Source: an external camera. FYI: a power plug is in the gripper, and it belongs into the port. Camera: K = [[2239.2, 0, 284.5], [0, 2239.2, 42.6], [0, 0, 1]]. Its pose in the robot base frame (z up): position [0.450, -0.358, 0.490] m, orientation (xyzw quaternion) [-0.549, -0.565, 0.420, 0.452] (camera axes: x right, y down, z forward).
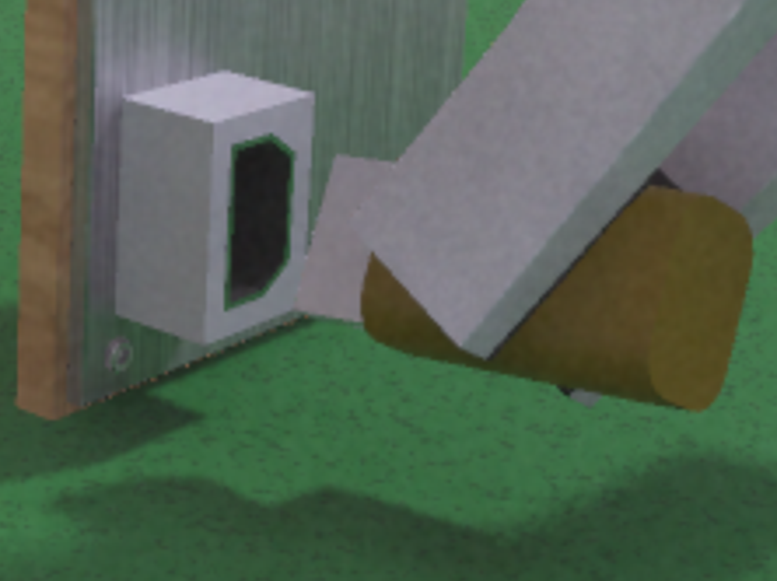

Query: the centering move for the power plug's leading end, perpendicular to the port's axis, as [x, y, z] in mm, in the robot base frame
[-0.1, 0.1, 0.1]
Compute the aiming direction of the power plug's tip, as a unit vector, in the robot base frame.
[-0.68, -0.73, -0.13]
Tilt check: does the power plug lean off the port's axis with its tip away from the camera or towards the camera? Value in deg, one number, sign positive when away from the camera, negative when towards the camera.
+7
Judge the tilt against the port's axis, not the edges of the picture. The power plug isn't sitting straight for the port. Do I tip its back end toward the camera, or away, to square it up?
Away
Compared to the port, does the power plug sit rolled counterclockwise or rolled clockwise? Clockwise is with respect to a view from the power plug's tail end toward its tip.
clockwise
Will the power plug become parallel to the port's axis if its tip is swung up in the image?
yes
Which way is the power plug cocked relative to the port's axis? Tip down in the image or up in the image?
down
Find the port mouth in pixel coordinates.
(260, 217)
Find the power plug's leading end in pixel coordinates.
(339, 243)
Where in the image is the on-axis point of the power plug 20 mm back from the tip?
(476, 266)
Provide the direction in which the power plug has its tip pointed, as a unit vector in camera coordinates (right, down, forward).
[-0.74, -0.07, 0.67]
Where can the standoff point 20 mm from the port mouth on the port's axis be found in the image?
(396, 258)
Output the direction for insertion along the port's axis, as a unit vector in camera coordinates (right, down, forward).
[-0.78, -0.19, 0.59]
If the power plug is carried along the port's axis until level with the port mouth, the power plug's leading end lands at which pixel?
(259, 219)
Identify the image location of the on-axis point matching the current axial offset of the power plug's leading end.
(340, 241)
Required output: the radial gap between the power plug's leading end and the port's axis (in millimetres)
0
